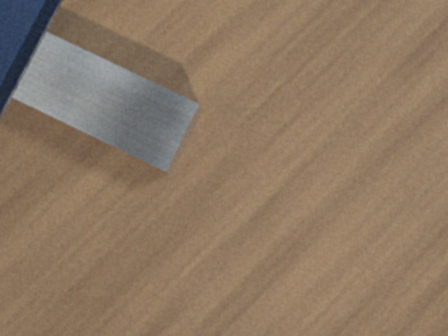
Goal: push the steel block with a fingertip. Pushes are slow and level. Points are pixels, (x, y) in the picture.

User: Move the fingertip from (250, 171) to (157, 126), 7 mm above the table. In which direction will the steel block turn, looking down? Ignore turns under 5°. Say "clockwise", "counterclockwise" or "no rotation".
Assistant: no rotation

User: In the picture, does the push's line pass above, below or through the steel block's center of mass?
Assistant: Through it

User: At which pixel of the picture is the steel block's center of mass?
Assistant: (107, 102)

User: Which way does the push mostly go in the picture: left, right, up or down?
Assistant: left
